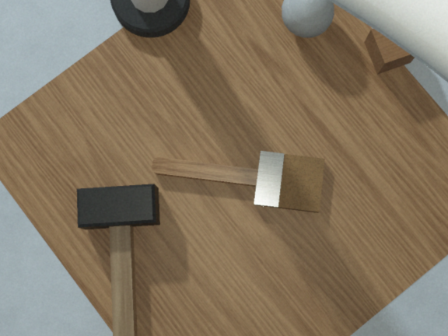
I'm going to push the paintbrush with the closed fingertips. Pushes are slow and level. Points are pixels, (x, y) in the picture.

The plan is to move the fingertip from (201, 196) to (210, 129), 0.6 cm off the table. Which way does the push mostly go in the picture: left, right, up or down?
up

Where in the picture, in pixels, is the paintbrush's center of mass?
(258, 178)

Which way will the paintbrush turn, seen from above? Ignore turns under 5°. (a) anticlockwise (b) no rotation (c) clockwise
c
